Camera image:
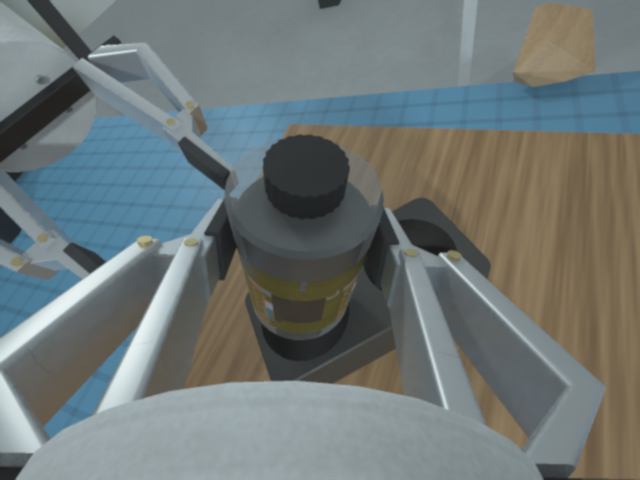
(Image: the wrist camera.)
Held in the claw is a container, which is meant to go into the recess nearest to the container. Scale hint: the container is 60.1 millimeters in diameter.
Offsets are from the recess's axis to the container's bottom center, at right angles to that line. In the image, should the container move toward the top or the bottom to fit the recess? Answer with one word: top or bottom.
bottom
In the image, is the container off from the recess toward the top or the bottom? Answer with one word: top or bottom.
top
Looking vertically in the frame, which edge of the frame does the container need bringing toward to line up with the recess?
The bottom edge
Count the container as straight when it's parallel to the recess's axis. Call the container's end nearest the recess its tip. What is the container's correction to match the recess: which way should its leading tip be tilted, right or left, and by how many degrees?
Right, 20 degrees
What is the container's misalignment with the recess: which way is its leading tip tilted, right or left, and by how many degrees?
Left, 20 degrees
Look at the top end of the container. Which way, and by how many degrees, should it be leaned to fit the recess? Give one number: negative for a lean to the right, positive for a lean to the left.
+20°
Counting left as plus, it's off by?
-4.8 mm
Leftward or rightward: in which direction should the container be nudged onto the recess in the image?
Leftward
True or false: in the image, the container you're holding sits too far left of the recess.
False
